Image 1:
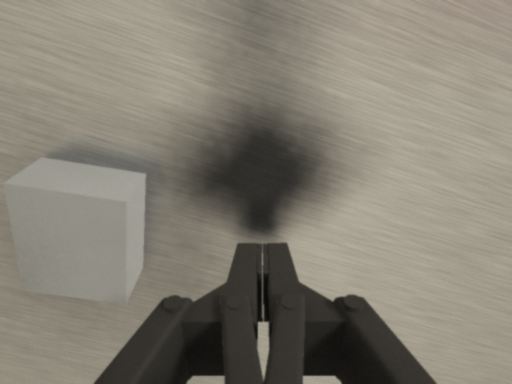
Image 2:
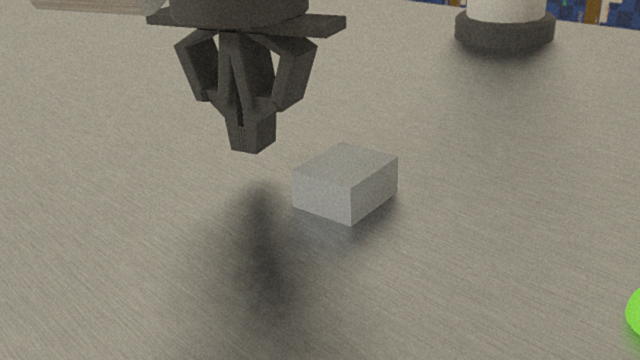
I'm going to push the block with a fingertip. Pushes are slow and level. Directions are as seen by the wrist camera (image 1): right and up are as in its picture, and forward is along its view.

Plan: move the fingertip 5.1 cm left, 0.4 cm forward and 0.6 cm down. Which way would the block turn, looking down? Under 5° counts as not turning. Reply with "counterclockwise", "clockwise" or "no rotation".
clockwise

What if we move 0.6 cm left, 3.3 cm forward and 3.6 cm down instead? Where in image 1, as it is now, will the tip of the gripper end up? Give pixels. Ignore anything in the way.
(245, 334)
